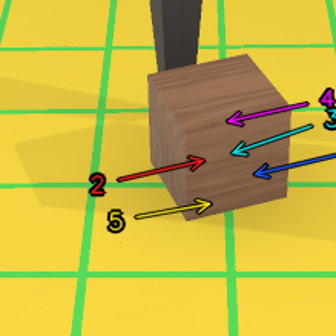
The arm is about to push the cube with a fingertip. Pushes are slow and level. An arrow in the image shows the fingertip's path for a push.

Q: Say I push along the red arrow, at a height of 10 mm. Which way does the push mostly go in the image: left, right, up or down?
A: right

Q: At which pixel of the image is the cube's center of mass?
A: [217, 135]

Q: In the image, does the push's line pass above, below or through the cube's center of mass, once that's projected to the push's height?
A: Through it

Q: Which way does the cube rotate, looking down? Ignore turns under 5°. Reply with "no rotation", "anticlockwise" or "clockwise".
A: no rotation
